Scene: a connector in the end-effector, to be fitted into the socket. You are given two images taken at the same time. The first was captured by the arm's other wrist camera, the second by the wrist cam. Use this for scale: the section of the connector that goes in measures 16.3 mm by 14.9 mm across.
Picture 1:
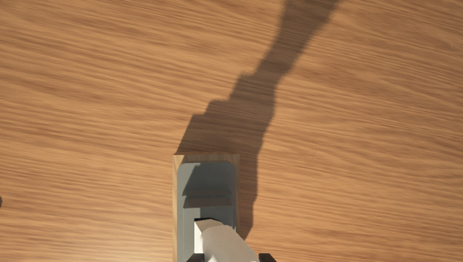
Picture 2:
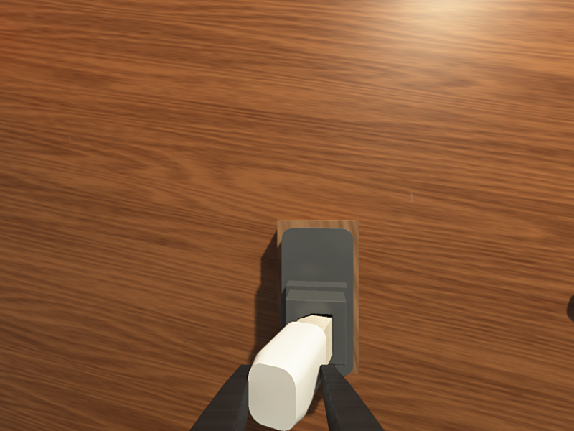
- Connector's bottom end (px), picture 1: (208, 234)
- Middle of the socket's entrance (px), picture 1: (208, 232)
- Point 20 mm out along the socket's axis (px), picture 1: (209, 251)
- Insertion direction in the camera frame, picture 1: [-0.13, 0.00, 0.99]
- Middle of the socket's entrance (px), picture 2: (315, 332)
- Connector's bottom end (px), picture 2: (315, 333)
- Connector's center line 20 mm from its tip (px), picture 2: (300, 354)
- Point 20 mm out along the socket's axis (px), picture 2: (314, 353)
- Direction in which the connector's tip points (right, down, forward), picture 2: [0.37, 0.00, 0.93]
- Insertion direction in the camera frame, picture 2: [0.13, 0.00, 0.99]
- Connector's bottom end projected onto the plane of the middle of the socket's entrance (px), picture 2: (315, 331)
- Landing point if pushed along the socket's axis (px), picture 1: (207, 232)

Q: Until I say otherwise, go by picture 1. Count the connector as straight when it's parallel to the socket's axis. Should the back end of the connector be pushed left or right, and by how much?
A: Left, 15°

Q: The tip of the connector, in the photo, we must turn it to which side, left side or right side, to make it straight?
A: right

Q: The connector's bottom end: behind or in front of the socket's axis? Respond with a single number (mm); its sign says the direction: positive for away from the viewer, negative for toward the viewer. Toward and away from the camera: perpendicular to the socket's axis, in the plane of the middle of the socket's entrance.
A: 0

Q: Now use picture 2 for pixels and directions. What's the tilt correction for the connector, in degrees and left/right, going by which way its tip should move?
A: 15° left

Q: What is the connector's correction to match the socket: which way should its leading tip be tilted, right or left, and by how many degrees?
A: Left, 15 degrees
